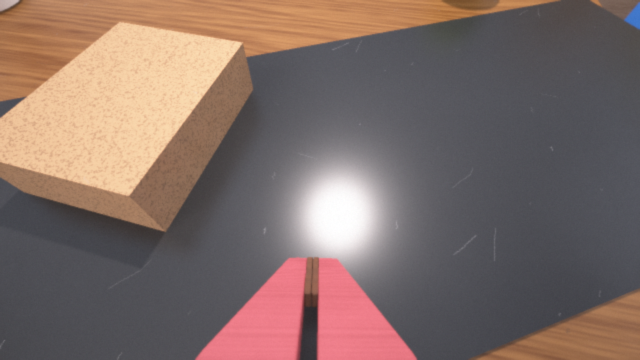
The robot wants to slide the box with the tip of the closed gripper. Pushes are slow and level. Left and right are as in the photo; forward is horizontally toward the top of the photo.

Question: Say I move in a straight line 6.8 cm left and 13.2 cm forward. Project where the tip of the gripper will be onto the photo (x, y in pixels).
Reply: (211, 64)

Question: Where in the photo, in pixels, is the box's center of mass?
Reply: (139, 113)

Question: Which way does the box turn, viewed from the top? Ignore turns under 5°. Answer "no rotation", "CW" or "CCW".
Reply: CCW

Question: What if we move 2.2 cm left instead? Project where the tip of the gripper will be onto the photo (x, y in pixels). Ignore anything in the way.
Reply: (258, 262)

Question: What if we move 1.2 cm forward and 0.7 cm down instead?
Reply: (313, 241)

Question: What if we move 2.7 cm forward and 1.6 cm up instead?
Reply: (312, 185)

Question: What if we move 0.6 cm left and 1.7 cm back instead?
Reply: (297, 307)
